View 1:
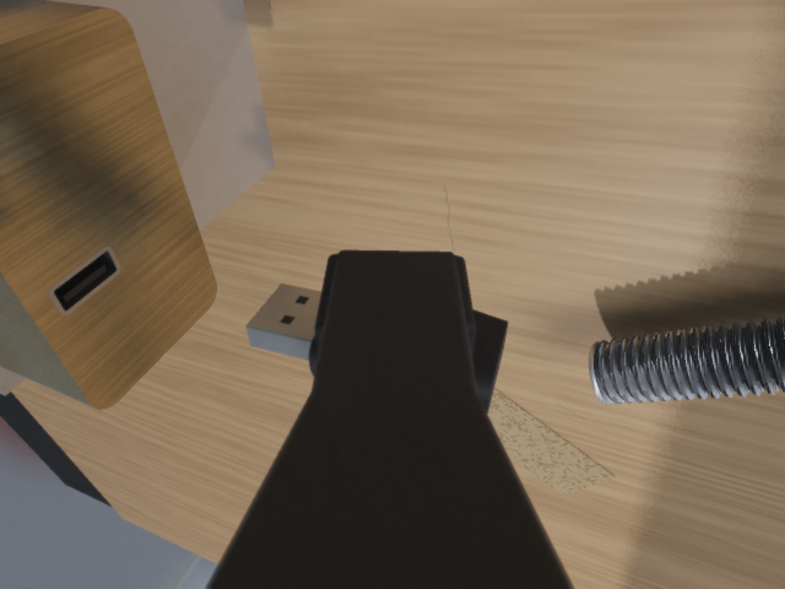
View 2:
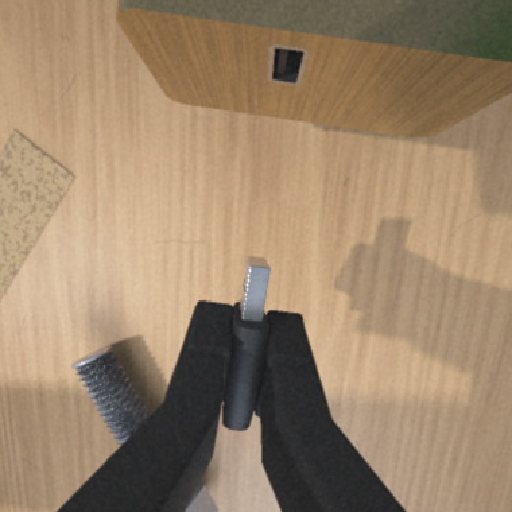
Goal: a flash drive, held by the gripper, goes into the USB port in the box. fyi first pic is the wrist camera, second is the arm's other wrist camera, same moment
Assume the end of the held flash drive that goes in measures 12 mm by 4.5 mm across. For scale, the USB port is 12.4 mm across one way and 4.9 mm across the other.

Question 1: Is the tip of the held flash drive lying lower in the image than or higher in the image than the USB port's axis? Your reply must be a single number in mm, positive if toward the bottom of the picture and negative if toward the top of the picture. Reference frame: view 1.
-4.2
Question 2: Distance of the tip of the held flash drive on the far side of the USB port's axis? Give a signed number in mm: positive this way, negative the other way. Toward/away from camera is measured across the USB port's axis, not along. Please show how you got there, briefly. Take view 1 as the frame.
View 1: leading end at [265, 313], USB port at [86, 280]
View 2: leading end at [258, 261], USB port at [286, 66]
Let g be the gap along the axis, d the offset away from view 1's camera, and s the offset downward in view 1
s ≈ -4.2 mm
In view 1 it looks 26.1 mm out along the axis: 0.68 g + 0.73 d + 0.02 s = 26.1
In view 2 it looks 0.2 mm across the axis (right is positive): -0.81 d - 0.59 s = 0.2
Solving: g = 35.5 mm, d = 2.8 mm
Answer: 2.8
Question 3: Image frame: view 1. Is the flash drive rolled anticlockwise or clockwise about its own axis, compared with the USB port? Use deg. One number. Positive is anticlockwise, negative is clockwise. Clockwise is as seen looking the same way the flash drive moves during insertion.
-5
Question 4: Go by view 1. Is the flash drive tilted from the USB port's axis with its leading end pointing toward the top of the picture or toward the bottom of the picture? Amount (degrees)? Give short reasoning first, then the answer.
Leading end at [265, 313]
30 mm back along its center line: [440, 352]
If it were straight, that would be at [434, 367]
The difference has a component of 16.6 px toward the top of the picture
At about 6.66 px/mm, that's 16.6 / 6.66 = 2.5 mm
Its back end leans asin(2.5 / 30) = 5° that way, so its leading end points toward the bottom of the picture
Answer: 5° down
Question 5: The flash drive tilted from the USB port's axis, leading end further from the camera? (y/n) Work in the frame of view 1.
No
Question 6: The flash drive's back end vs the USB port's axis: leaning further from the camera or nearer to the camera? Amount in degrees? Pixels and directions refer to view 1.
3° further
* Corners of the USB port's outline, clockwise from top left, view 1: [52, 291], [107, 249], [117, 270], [65, 312]
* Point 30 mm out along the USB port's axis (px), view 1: [221, 325]
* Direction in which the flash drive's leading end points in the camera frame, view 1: [-0.95, -0.19, 0.25]
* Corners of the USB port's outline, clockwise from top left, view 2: [274, 46], [304, 51], [296, 83], [271, 79]
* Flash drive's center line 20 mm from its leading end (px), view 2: [245, 344]
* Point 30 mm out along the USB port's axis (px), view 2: [260, 236]
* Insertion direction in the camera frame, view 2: [0.14, -0.96, -0.25]
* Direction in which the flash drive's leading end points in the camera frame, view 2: [0.13, -0.93, -0.34]
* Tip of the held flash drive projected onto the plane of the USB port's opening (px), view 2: [285, 78]
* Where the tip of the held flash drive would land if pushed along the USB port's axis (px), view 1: [107, 262]
